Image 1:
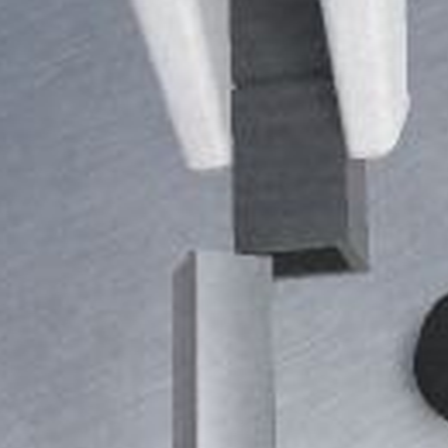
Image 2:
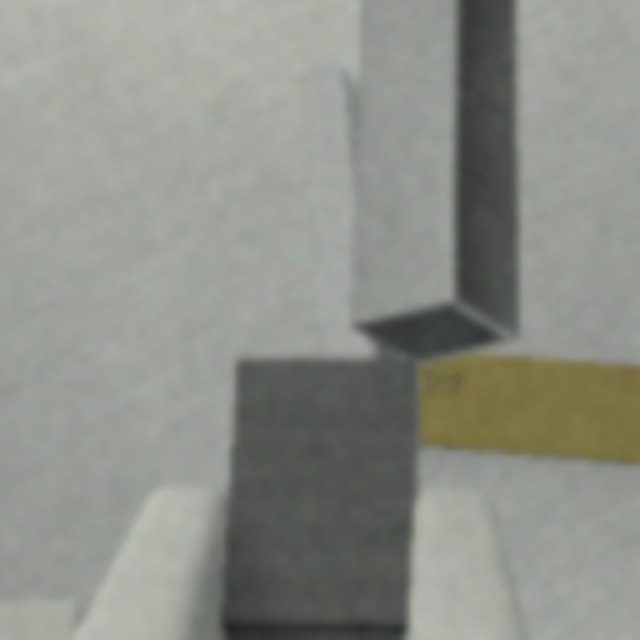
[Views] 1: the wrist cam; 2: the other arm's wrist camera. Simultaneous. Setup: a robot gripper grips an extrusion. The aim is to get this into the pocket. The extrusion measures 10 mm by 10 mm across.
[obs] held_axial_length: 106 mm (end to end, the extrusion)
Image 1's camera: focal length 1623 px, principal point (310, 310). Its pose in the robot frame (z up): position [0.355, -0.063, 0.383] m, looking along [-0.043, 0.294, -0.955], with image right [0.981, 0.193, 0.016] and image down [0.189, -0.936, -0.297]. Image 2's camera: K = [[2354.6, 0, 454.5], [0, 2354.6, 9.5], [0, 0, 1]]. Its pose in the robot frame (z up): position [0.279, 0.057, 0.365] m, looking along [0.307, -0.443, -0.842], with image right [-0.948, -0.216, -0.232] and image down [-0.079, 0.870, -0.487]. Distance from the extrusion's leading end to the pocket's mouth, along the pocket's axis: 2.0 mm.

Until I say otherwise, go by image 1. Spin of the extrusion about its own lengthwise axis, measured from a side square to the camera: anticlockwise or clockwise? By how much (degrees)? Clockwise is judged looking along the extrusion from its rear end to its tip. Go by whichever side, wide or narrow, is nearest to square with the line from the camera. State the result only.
18° clockwise
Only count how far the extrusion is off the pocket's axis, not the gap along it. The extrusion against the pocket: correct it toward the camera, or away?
away
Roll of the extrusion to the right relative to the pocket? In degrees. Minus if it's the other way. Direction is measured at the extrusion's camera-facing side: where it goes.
33
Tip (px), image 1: (222, 266)
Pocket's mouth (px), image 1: (303, 262)
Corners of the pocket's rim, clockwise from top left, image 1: (252, 253), (336, 246), (353, 269), (272, 277)
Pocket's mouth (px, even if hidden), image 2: (331, 393)
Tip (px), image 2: (435, 333)
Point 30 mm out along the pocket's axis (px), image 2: (343, 73)
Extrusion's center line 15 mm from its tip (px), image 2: (437, 161)
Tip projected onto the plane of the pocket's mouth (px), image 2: (435, 356)
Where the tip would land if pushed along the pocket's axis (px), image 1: (222, 251)
